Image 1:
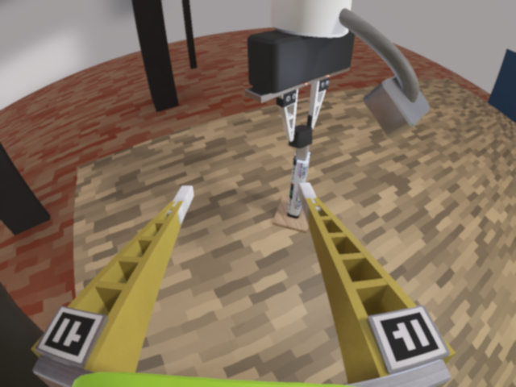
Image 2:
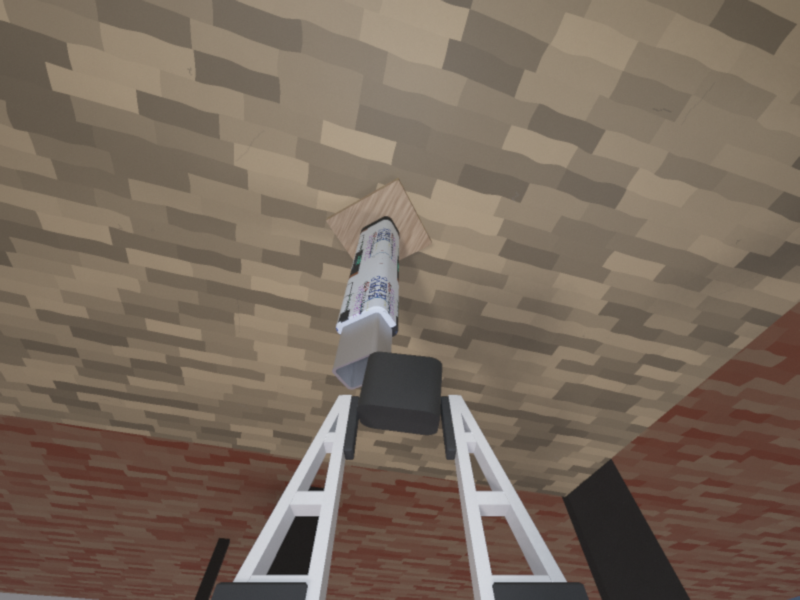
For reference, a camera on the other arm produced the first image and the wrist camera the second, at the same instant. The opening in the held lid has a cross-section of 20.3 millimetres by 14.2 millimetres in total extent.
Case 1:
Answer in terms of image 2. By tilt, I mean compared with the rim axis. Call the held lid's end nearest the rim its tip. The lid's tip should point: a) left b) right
a

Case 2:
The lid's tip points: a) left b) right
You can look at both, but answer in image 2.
b

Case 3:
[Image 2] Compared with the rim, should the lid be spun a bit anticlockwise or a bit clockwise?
anticlockwise

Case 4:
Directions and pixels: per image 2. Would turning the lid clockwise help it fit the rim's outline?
No.

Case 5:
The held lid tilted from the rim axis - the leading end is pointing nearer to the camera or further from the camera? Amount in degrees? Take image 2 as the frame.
Nearer, 14°

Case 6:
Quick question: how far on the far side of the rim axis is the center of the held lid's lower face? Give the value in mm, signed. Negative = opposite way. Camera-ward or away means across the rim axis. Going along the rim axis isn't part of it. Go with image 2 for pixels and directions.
-8.8

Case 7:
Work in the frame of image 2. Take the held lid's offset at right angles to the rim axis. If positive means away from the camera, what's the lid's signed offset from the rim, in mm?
-8.8 mm

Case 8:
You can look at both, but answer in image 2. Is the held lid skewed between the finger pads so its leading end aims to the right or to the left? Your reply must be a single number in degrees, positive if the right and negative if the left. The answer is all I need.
8
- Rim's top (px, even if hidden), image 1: (303, 139)
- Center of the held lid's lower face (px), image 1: (300, 144)
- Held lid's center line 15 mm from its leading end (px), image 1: (300, 130)
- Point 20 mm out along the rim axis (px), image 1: (305, 124)
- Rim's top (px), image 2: (361, 372)
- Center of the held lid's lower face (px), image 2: (405, 368)
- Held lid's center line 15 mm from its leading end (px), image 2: (399, 411)
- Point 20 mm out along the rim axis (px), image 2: (355, 420)
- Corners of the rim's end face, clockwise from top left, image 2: (330, 370), (374, 351), (392, 374), (349, 390)
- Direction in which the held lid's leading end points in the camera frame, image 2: [0.13, -0.73, 0.67]
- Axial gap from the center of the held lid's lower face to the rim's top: 5.4 mm
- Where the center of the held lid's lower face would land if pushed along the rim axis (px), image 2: (405, 356)
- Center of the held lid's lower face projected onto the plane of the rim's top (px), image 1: (300, 148)

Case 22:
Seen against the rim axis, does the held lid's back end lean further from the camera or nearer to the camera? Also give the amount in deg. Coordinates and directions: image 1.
Further, 14°

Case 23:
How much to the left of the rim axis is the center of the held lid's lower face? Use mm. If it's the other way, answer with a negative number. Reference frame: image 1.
3.1

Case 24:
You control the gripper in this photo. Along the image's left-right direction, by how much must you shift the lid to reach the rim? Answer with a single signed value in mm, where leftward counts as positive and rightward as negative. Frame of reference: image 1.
-3.1 mm
